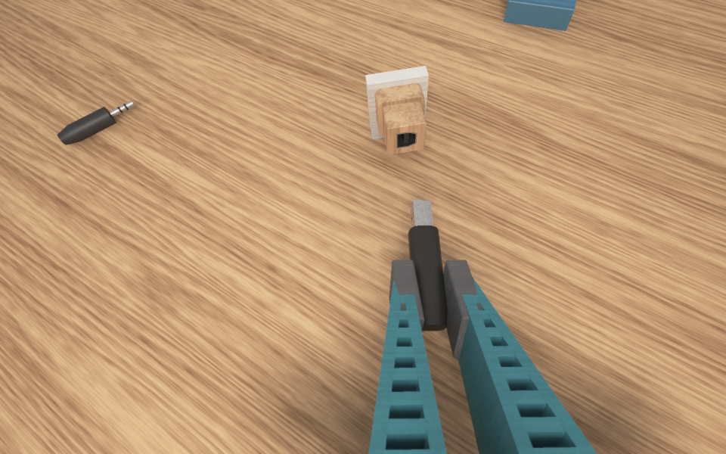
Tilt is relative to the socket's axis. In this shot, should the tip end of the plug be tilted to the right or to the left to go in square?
It should be tilted to the left.
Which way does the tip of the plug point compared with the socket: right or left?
Right
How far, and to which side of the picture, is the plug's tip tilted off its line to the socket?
7° to the right
